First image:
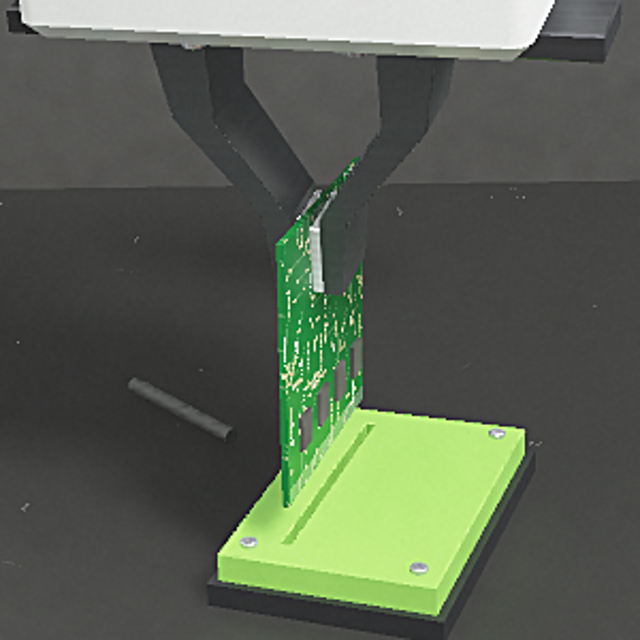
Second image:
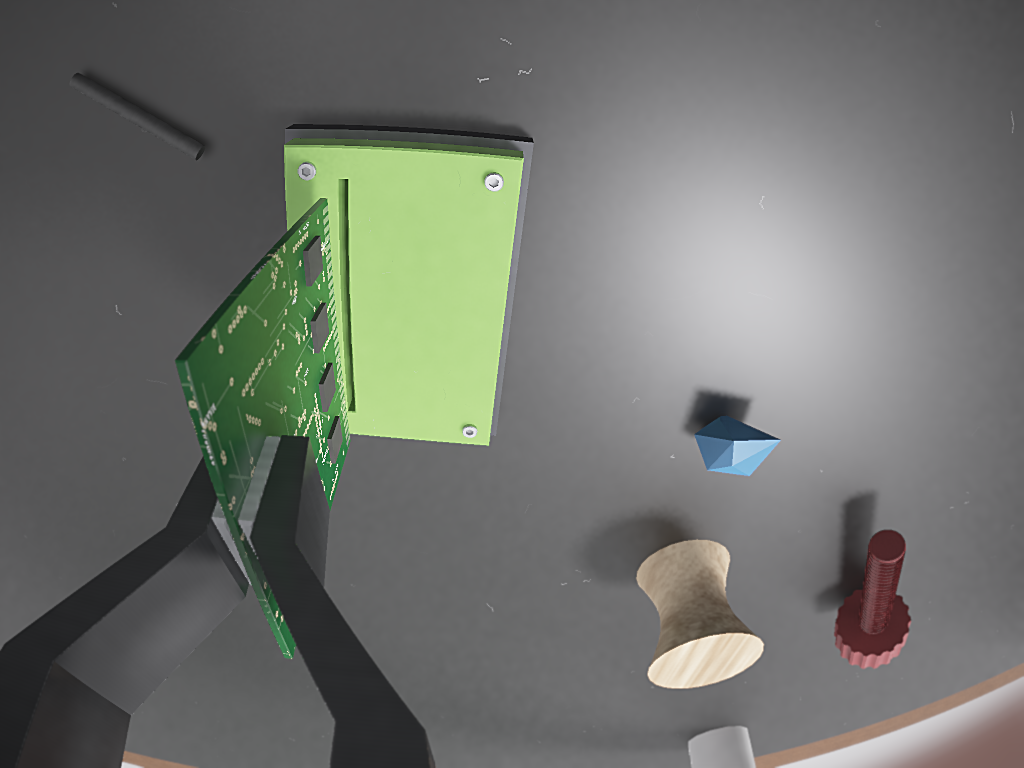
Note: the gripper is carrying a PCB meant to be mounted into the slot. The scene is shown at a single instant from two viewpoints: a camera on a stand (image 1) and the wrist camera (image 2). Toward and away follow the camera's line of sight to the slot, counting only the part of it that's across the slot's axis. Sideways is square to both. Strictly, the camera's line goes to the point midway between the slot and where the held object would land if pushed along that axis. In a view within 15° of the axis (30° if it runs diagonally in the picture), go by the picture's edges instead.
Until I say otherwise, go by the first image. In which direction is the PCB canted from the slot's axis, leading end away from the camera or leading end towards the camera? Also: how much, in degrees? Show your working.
If it were straight, the PCB would be seen about 63° from end-on
It's seen about 64° from end-on
Its rear end leans 64 - 63 = 1° away from the camera, so its leading end points towards the camera
Answer: 1 degree towards
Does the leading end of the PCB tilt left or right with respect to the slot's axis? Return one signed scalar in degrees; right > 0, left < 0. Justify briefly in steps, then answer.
Leading end at (325, 449)
50 mm back along its center line: (322, 249)
If it were straight, that would be at (317, 252)
The difference has a component of 5.0 px right
At about 4.44 px/mm, that's 5.0 / 4.44 = 1.1 mm
Its rear end leans asin(1.1 / 50) = 1° that way, so its leading end points left
Answer: -1
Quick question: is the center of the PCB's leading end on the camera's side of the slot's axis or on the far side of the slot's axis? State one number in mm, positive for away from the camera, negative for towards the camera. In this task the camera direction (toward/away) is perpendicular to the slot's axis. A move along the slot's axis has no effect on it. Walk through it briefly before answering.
The first image: leading end at (325, 449), slot at (330, 480)
The second image: leading end at (334, 332), slot at (345, 308)
Let g be the gap along the axis, d the offset away from the first image's camera, and s the offset to the right in the first image
s ≈ -1.0 mm
In the first image it looks 7.2 mm out along the axis: 0.88 g + 0.47 d = 7.2
In the second image it looks 5.9 mm out along the axis: 0.53 g - 0.61 d - 0.6 s = 5.9
Solving: g = 8.8 mm, d = -1.1 mm
Answer: -1.1
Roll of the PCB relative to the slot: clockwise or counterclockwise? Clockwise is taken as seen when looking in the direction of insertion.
Counterclockwise
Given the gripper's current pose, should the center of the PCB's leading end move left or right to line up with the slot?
Right
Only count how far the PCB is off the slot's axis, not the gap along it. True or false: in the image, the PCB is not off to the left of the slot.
False
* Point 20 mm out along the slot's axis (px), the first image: (327, 404)
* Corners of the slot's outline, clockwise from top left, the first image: (365, 423), (374, 424), (290, 543), (282, 542)
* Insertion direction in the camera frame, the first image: [0.06, 0.92, 0.39]
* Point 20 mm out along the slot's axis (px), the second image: (323, 354)
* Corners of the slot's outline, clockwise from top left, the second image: (338, 181), (347, 182), (355, 410), (347, 409)
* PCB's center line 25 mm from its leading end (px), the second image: (304, 396)
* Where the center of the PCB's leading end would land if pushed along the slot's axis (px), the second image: (343, 313)
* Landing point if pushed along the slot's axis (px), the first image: (326, 482)
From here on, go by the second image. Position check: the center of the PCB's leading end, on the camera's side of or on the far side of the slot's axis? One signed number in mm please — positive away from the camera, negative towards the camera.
1.5
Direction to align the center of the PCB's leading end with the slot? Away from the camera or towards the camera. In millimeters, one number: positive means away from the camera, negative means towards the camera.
-1.5
